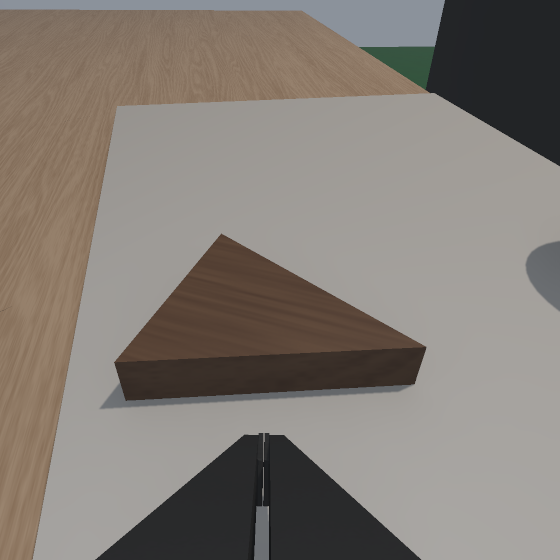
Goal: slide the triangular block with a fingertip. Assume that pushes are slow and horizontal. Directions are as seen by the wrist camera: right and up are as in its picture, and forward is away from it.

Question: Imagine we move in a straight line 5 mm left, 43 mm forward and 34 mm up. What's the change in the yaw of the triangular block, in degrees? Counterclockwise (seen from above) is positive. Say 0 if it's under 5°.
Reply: 0

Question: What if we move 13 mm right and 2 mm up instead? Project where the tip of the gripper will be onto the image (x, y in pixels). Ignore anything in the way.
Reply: (315, 447)

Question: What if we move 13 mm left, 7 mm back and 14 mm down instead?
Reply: (206, 526)

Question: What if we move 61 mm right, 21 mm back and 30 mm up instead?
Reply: (557, 348)
